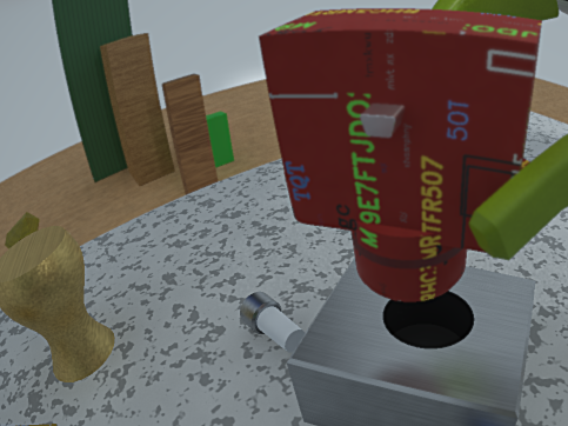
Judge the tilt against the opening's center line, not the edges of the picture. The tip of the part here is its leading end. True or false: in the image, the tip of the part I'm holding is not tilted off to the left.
True
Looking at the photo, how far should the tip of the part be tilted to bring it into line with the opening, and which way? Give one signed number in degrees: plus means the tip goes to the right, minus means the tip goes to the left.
-2°
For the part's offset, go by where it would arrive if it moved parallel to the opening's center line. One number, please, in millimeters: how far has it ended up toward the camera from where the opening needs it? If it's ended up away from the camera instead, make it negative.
+11.0 mm
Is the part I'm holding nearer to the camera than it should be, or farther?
It's nearer than it should be.
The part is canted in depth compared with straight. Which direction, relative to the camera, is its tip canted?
Away from the camera
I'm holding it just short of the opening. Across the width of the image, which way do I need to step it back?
To the right.
